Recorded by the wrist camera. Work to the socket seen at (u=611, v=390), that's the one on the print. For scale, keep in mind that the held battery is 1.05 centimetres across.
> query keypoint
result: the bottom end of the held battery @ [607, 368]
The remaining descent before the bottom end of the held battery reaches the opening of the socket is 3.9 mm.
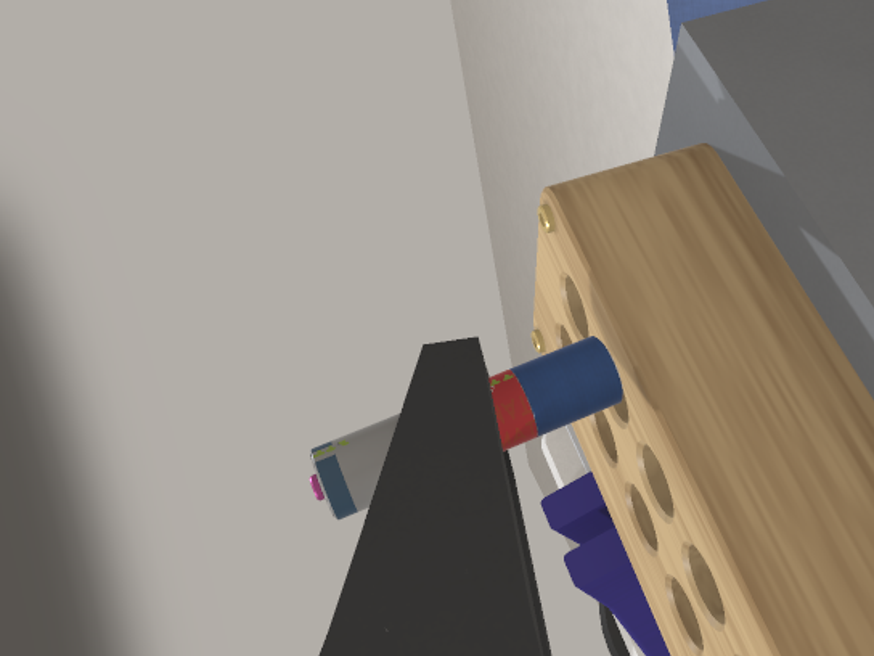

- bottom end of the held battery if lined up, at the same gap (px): [589, 397]
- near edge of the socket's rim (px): [621, 387]

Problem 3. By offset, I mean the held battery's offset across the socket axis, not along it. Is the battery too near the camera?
Yes

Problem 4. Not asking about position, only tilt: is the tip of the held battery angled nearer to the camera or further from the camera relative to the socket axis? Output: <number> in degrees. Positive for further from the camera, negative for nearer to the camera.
0
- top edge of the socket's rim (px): [600, 356]
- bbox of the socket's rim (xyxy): [597, 356, 626, 424]
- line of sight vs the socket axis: 75 degrees
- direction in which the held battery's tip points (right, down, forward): [0.92, -0.36, 0.15]

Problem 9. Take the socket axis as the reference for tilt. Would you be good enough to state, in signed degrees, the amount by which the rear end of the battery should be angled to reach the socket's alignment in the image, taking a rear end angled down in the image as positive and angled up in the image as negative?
-5°
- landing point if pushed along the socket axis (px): [632, 360]
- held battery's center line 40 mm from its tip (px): [349, 474]
